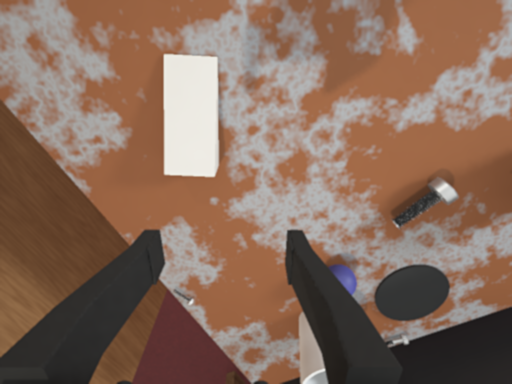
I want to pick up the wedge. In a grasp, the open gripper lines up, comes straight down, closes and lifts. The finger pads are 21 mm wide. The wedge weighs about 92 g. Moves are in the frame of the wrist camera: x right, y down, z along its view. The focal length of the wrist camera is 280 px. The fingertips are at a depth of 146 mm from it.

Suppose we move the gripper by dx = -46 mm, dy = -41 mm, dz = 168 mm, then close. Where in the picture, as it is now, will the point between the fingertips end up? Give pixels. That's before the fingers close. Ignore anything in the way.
(200, 180)

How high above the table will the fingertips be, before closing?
6 mm

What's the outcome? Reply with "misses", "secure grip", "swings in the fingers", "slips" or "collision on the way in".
misses

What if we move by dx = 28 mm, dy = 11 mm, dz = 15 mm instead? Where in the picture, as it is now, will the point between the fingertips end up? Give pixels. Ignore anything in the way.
(276, 260)

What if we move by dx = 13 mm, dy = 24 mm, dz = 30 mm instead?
(251, 276)

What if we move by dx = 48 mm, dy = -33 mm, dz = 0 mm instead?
(317, 184)

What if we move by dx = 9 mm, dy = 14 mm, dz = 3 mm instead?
(241, 271)

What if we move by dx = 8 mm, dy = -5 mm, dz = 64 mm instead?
(244, 224)

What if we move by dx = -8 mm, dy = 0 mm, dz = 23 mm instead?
(215, 239)

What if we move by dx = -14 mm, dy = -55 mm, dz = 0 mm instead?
(198, 141)

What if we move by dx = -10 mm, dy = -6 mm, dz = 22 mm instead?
(212, 229)
